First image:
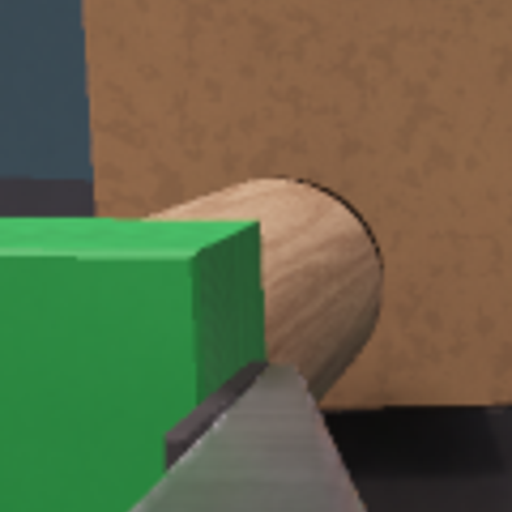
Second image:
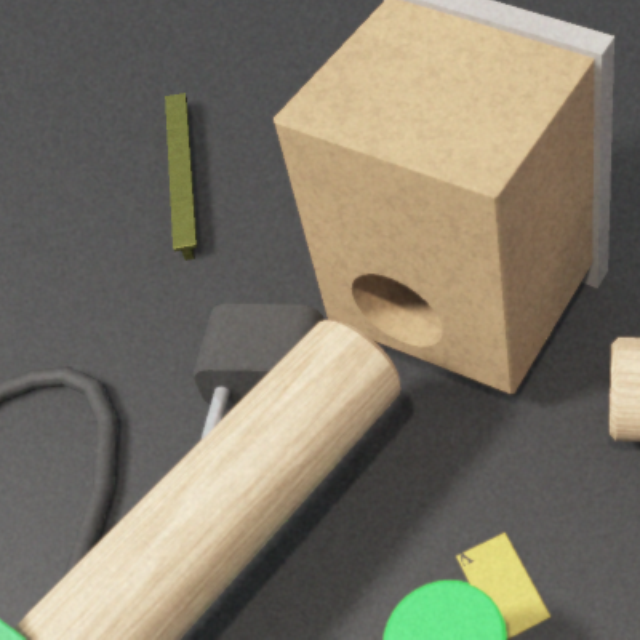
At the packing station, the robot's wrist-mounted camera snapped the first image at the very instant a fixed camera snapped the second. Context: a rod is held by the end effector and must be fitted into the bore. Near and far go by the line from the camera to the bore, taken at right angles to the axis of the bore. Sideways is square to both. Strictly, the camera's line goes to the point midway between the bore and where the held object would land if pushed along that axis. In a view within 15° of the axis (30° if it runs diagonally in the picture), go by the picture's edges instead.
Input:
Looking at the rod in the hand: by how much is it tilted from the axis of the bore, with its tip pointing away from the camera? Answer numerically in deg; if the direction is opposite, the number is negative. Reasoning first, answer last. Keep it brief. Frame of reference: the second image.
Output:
Tip at (362, 355)
50 mm back along its center line: (237, 488)
If it were straight, that would be at (258, 499)
The difference has a component of 4.4 px further from the camera
At about 1.28 px/mm, that's 4.4 / 1.28 = 3.4 mm
Its tail end leans asin(3.4 / 50) = 4° that way, so its tip points nearer to the camera
Answer: -4

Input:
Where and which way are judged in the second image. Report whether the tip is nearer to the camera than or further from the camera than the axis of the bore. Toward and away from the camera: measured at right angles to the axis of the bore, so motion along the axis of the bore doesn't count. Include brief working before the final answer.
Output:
Tip at (362, 355), bore at (396, 311)
Gap along the axis ≈ 18.8 mm
Pushed straight in, it lands at (396, 308)
Its miss has a component of 2.2 px nearer to the camera
Scale that way ≈ 1.68 px/mm
Offset = 2.2 / 1.68 = 1.3 mm
Answer: Nearer

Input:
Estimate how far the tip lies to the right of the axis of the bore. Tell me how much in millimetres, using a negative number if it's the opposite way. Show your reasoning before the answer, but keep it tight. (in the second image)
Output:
Tip at (362, 355), bore at (396, 311)
Gap along the axis ≈ 18.8 mm
Pushed straight in, it lands at (396, 308)
Its miss has a component of 1.5 px to the left
Scale that way ≈ 3.43 px/mm
Offset = 1.5 / 3.43 = 0.4 mm
Answer: -0.4

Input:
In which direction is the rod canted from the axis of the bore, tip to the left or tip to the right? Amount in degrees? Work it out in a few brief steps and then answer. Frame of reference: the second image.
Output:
Tip at (362, 355)
50 mm back along its center line: (237, 488)
If it were straight, that would be at (258, 499)
The difference has a component of 24.1 px to the left
At about 3.91 px/mm, that's 24.1 / 3.91 = 6.2 mm
Its tail end leans asin(6.2 / 50) = 7° that way, so its tip points to the right
Answer: 7 degrees right
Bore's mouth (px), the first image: (284, 277)
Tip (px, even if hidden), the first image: (279, 284)
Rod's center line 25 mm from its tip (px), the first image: (243, 310)
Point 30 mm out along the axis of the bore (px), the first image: (274, 304)
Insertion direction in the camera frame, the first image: [-0.13, -0.23, 0.96]
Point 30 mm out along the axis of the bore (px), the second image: (341, 388)
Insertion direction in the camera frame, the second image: [0.40, -0.69, 0.60]
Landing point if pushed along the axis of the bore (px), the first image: (285, 268)
